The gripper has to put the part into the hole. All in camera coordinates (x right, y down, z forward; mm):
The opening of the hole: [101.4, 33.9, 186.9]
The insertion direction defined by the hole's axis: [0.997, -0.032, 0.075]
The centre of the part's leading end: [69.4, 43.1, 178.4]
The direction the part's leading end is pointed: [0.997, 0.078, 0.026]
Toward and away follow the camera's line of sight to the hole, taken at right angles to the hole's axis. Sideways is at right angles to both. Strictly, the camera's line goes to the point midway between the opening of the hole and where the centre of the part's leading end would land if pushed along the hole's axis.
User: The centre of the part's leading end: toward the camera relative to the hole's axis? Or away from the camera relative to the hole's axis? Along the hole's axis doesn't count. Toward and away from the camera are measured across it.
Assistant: Toward

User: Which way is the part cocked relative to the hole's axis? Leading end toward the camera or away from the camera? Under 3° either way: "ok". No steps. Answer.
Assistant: ok

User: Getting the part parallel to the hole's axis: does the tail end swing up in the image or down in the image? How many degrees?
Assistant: Down, 7°

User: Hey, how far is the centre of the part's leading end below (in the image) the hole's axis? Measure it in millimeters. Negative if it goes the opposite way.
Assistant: 9.4
